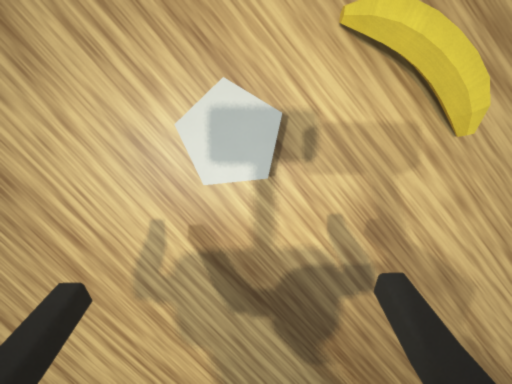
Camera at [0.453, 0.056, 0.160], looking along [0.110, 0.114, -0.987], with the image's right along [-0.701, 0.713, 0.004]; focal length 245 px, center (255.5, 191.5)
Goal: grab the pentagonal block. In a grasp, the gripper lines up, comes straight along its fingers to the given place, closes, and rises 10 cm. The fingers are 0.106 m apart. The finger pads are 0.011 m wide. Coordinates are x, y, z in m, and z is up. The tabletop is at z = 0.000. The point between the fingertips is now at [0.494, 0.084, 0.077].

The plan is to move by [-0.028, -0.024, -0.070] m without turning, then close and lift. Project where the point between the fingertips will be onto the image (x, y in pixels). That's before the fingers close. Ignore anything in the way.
[245, 173]

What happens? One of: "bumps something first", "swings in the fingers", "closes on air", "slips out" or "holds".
holds
